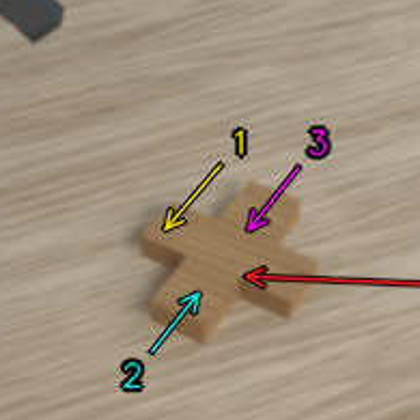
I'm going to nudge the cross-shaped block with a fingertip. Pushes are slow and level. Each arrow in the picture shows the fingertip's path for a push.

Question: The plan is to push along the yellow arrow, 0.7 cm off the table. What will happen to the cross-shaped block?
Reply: It slides, and turns counterclockwise by about 25° (seen from above).
